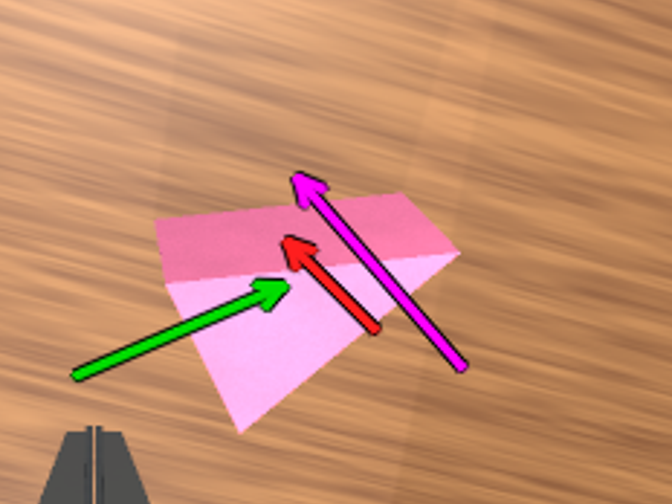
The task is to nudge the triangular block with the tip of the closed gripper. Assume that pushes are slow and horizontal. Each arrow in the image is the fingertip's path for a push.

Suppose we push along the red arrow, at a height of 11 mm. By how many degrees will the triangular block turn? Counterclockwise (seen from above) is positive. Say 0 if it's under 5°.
45
